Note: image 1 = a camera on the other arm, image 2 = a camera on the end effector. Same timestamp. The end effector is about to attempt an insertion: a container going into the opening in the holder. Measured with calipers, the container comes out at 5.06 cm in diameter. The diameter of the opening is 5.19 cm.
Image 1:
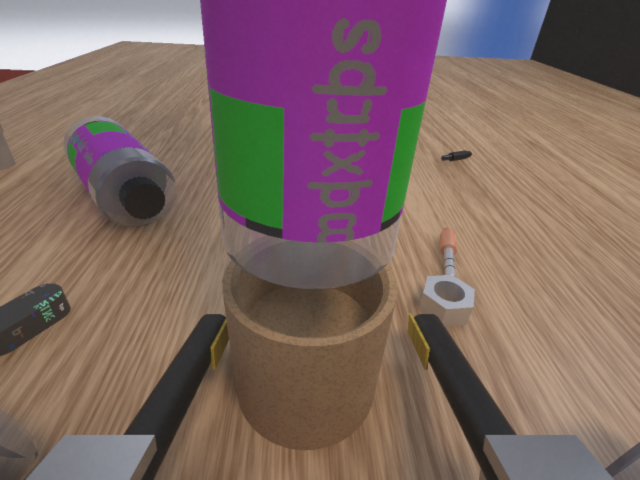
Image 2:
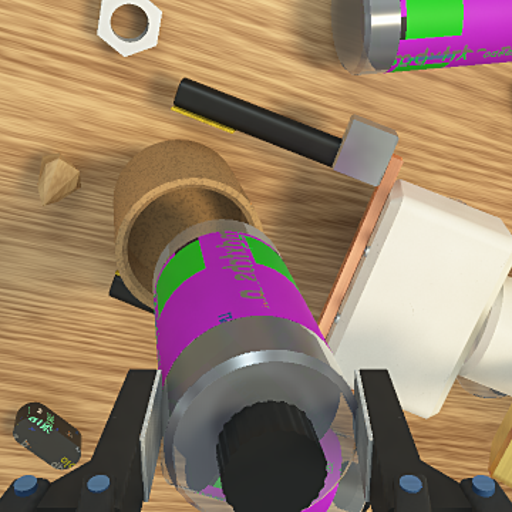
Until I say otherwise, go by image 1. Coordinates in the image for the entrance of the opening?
(310, 276)

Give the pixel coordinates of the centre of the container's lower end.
(309, 238)

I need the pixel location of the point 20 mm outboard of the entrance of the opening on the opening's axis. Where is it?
(312, 229)

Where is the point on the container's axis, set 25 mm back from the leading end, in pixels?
(314, 159)

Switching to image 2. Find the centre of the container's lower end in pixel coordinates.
(218, 279)

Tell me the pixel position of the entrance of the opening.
(191, 248)

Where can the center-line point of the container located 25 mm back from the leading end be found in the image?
(227, 308)

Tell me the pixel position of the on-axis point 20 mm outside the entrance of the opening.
(197, 269)

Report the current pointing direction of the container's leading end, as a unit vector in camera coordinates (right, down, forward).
[-0.19, -0.26, 0.95]

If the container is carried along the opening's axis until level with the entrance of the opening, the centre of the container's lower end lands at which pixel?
(210, 256)

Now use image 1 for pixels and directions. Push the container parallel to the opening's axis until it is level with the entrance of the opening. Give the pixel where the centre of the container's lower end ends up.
(307, 293)

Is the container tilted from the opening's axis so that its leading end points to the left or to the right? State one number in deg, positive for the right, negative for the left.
-1

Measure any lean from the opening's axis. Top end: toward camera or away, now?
away

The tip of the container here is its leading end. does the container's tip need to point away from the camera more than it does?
yes

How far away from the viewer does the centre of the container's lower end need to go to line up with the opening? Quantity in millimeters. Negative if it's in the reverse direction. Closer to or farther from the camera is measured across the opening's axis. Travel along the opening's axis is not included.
8.8

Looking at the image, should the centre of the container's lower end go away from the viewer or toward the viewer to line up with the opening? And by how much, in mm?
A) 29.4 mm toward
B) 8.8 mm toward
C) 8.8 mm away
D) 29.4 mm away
C
